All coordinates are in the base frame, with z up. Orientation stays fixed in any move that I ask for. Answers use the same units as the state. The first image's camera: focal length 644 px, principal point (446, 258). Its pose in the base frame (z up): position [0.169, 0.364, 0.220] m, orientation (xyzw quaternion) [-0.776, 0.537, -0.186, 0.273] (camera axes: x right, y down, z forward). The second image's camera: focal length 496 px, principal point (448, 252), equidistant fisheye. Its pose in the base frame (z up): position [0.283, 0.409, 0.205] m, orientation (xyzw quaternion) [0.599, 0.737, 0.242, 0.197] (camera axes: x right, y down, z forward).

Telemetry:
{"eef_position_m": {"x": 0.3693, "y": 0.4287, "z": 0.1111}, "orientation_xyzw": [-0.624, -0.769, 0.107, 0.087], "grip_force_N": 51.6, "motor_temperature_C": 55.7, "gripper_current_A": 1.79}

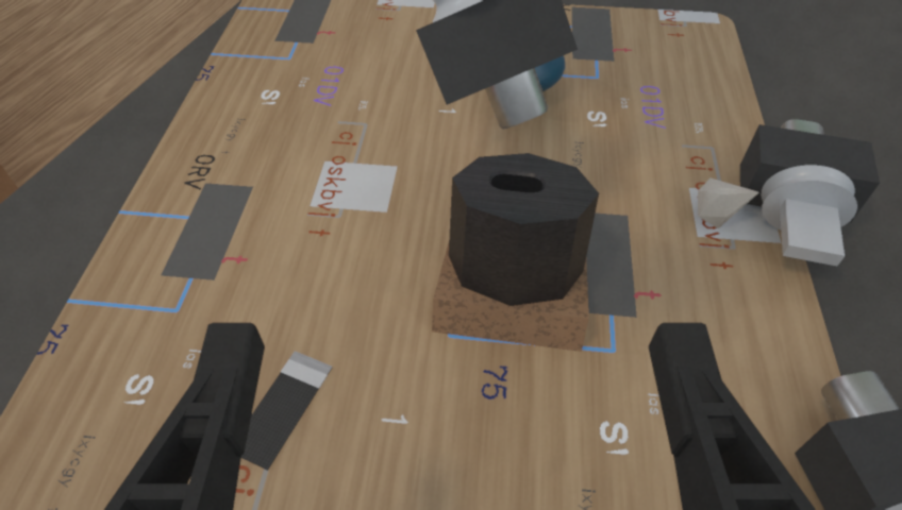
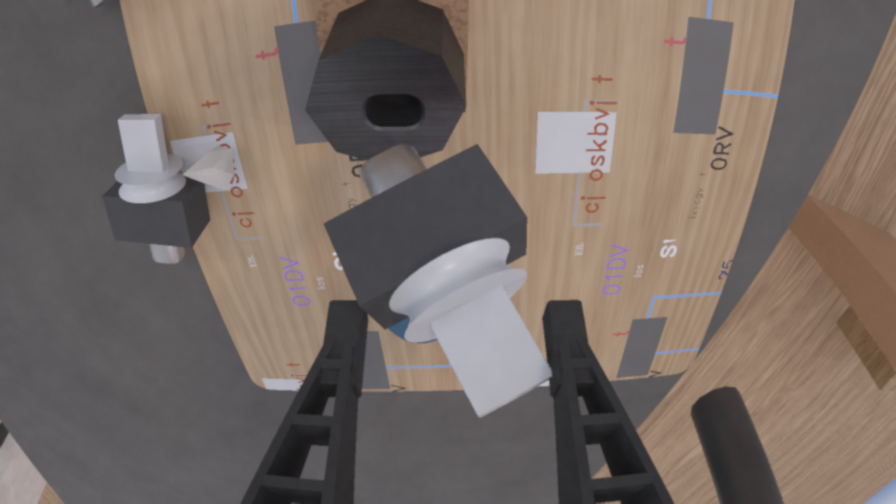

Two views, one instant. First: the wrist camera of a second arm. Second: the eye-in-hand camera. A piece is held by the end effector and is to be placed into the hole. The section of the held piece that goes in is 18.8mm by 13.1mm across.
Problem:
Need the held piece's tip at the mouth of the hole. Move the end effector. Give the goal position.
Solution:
{"x": 0.3619, "y": 0.4270, "z": 0.0865}
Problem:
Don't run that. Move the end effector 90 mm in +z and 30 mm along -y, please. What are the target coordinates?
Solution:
{"x": 0.3693, "y": 0.3987, "z": 0.2011}
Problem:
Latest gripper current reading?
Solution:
1.79 A
